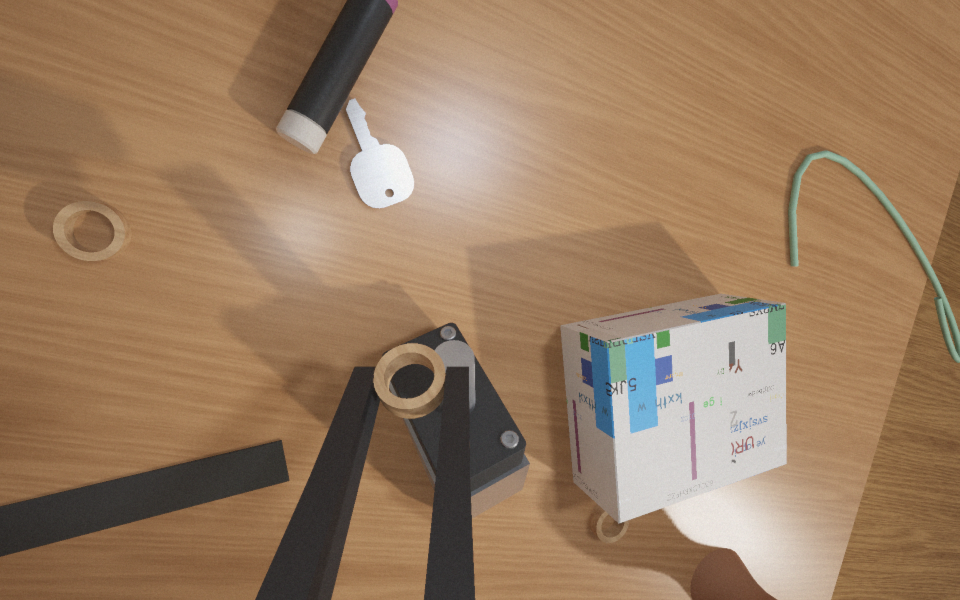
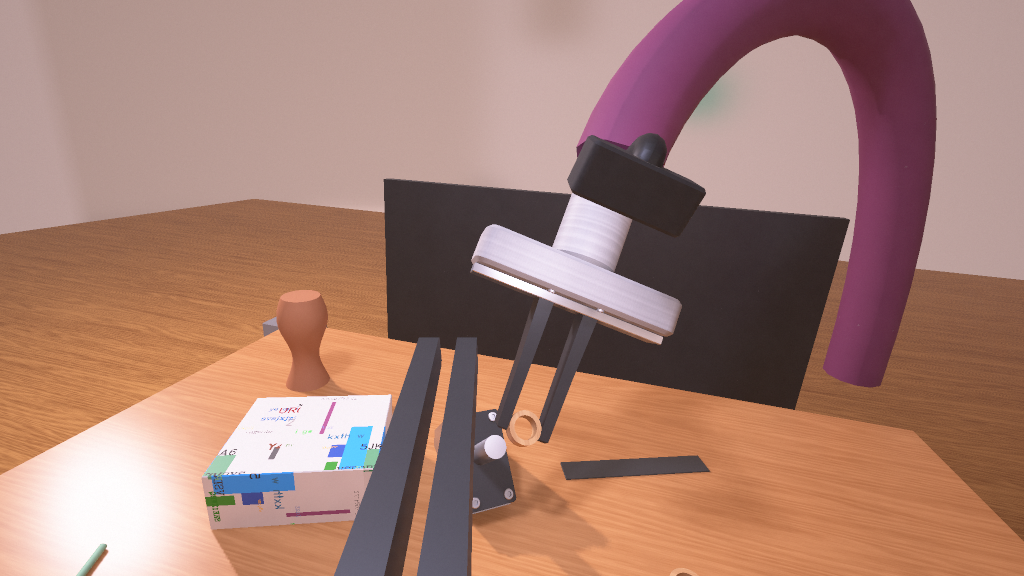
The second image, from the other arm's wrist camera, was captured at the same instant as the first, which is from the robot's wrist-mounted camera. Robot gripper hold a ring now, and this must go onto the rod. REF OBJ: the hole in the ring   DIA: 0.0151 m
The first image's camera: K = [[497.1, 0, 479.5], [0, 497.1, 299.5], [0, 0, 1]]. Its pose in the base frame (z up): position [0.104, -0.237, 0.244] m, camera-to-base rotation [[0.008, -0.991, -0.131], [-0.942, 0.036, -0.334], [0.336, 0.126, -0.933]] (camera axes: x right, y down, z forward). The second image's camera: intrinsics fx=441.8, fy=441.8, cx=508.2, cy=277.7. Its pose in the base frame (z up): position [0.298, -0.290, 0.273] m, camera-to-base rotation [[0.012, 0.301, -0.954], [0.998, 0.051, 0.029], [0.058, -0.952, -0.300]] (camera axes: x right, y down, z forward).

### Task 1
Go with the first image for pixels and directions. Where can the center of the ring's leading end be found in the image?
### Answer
(413, 385)

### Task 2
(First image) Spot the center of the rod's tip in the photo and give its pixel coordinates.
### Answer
(453, 358)

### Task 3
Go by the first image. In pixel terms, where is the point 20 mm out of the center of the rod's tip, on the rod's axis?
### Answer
(450, 328)

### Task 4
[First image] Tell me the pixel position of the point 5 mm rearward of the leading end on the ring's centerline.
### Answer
(410, 378)

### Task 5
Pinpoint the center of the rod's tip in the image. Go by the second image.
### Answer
(495, 446)

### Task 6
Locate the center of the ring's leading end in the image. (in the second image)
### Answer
(521, 429)

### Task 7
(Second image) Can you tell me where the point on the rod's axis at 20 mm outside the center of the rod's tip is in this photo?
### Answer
(504, 442)

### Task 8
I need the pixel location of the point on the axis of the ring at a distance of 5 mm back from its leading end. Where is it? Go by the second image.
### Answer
(524, 428)

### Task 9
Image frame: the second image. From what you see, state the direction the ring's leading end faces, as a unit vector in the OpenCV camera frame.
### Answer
[-0.33, 0.45, 0.83]

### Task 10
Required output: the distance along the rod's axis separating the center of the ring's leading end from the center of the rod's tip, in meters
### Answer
0.008

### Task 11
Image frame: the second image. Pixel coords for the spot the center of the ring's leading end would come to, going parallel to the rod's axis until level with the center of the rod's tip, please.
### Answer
(517, 431)

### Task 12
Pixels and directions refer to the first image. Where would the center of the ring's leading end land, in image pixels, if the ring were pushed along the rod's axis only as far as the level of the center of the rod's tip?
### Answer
(415, 396)

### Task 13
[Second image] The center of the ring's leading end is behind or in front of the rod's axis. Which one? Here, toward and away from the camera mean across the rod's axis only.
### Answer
Behind

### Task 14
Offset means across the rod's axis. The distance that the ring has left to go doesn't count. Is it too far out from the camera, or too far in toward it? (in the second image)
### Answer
Too far out from the camera, 18 mm.

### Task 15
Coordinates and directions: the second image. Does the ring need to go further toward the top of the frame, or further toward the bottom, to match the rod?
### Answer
Further toward the bottom

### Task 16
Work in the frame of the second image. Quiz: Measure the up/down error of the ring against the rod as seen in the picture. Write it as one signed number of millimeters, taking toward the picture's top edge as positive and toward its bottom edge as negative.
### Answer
+2 mm

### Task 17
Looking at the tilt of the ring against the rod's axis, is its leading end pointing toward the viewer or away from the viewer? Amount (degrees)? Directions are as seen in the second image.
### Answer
1° toward

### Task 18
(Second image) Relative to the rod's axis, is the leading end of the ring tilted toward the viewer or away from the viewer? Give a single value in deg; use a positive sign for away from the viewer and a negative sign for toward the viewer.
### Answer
-1
